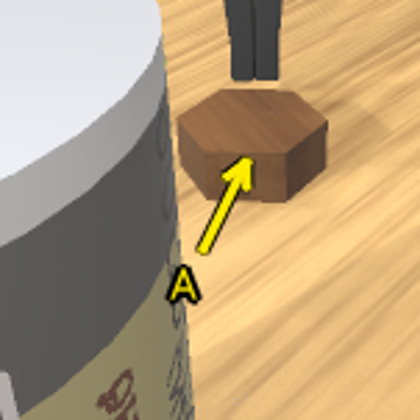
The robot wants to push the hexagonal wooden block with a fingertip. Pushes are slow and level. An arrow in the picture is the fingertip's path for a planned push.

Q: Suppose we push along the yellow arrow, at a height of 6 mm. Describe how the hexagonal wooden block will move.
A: It slides along with almost no turn.
